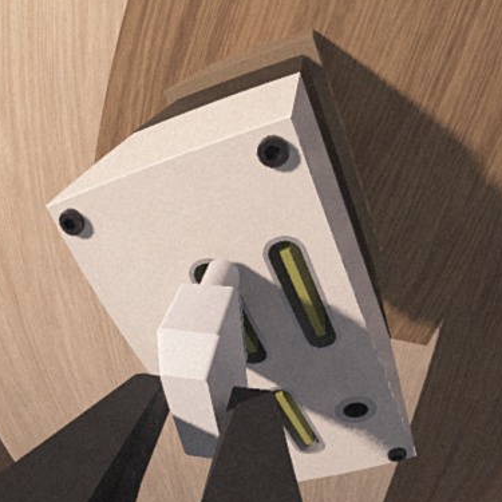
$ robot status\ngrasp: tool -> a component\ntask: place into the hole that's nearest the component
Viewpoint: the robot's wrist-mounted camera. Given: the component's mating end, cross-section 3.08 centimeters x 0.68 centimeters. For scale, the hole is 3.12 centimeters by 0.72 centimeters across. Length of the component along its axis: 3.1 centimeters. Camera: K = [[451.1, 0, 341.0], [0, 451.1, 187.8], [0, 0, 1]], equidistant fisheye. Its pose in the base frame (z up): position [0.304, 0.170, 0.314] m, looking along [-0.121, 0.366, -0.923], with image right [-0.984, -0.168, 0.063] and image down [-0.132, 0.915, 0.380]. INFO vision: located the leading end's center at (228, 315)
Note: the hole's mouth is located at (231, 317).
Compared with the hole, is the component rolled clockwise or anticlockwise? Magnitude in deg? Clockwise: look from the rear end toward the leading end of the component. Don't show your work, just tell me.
19.6° clockwise
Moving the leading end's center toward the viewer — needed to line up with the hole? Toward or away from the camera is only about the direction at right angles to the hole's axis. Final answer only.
no
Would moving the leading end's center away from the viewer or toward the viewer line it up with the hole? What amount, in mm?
1.6 mm away
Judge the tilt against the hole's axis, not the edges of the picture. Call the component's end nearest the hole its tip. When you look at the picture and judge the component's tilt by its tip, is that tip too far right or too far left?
The tip is too far right.
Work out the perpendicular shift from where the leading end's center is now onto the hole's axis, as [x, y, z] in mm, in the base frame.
[-0.6, 1.7, 0.0]
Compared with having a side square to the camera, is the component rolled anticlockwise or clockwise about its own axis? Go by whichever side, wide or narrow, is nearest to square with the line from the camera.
anticlockwise
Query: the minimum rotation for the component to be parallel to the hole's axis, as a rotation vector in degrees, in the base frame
[1, -4, 0]
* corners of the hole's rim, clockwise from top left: (188, 268), (217, 259), (271, 359), (244, 365)
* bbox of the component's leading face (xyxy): [207, 258, 248, 364]
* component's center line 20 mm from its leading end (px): (208, 378)
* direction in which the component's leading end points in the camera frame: [0.00, -0.38, 0.92]
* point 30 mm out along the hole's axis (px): (211, 417)
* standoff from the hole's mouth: 1.6 mm
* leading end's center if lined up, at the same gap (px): (230, 321)
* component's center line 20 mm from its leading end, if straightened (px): (214, 378)
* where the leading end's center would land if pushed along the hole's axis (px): (229, 311)
